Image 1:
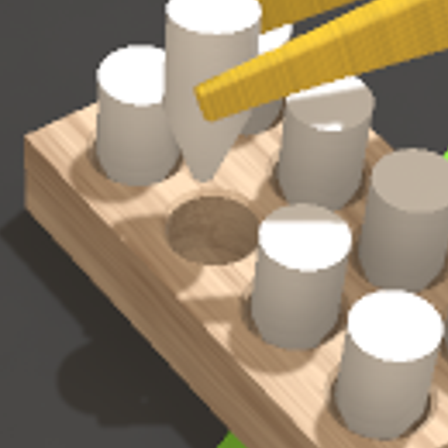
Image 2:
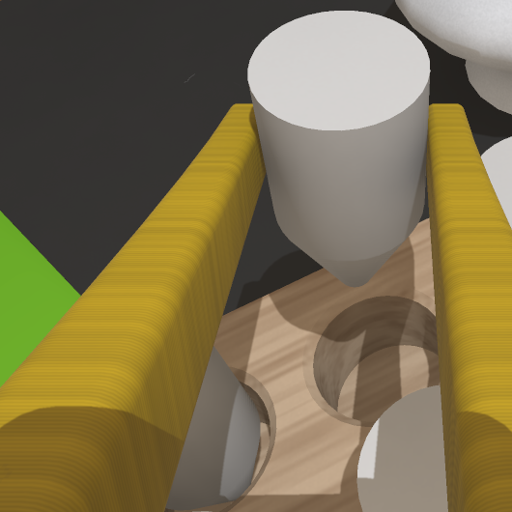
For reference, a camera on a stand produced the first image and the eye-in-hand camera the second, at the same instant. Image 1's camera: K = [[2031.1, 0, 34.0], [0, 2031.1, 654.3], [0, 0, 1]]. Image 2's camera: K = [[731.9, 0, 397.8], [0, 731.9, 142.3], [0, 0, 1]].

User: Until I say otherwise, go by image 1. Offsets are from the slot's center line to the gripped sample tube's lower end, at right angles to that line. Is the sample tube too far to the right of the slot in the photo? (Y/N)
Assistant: N
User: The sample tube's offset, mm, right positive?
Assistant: -5 mm
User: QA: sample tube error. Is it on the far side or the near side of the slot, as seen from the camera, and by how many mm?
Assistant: Near side, 2 mm
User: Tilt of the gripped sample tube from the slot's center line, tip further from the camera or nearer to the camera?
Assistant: nearer
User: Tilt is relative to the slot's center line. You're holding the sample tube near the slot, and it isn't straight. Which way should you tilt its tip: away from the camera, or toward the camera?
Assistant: away
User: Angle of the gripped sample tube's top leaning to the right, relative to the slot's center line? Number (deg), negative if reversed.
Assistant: -1
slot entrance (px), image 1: (213, 226)
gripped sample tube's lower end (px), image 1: (202, 175)
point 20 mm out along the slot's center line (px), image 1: (218, 181)
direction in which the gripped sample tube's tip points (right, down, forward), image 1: [0.00, 0.69, 0.72]
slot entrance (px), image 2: (378, 350)
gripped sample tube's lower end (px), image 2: (355, 272)
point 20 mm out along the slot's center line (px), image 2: (359, 303)
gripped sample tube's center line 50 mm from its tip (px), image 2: (342, 105)
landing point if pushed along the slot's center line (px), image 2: (377, 330)
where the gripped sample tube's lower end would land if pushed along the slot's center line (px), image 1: (198, 228)
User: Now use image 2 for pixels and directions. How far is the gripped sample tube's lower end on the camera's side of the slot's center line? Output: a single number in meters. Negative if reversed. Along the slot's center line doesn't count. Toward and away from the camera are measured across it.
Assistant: -0.005
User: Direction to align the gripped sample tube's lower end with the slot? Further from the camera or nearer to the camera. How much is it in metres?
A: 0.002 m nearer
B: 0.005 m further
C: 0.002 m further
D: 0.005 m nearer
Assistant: D
